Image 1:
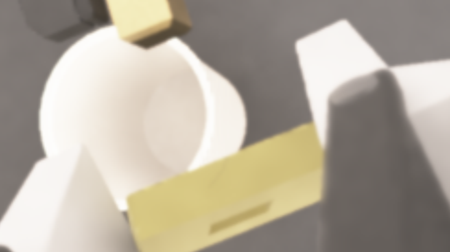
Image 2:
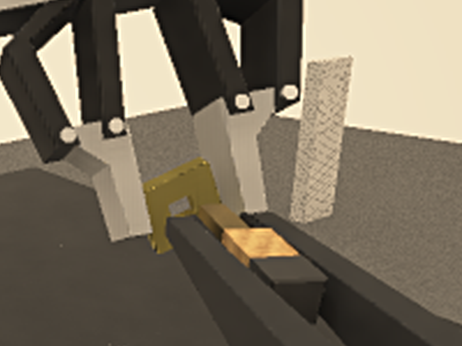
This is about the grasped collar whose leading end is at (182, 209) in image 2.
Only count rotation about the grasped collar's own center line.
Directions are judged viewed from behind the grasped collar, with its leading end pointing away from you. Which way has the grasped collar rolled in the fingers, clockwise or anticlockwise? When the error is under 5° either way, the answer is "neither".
Clockwise
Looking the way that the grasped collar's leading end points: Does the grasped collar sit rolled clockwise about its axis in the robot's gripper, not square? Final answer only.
Yes
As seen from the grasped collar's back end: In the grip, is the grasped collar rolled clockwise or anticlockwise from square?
Clockwise
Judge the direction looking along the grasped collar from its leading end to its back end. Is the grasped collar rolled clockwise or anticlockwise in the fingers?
Anticlockwise
